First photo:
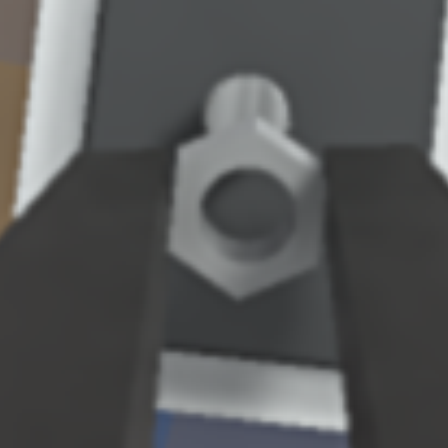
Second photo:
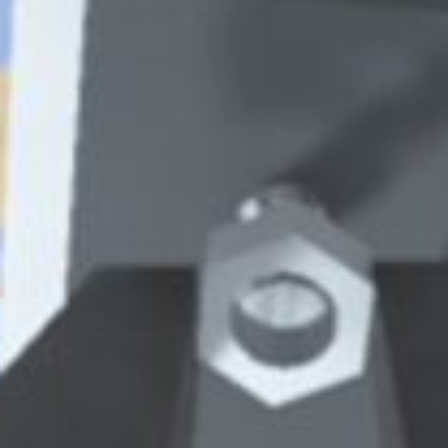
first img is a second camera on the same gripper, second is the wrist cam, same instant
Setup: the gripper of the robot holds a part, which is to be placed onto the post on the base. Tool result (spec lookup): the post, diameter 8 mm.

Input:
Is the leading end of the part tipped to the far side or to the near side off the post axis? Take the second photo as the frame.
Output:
far side
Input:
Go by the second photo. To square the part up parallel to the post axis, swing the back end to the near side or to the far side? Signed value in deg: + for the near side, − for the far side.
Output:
-12
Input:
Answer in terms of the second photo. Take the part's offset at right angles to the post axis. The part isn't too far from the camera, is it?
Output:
No, it isn't.
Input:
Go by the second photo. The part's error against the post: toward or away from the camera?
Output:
Toward
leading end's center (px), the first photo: (245, 195)
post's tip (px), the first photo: (246, 117)
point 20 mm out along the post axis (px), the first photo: (246, 116)
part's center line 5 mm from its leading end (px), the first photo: (247, 209)
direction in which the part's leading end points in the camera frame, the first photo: [-0.02, -0.11, 0.99]
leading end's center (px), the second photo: (285, 280)
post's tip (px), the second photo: (283, 316)
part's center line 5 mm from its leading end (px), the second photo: (284, 310)
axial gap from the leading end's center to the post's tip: 3.7 mm
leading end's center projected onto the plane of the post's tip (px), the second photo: (284, 251)
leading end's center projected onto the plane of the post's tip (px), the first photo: (245, 193)
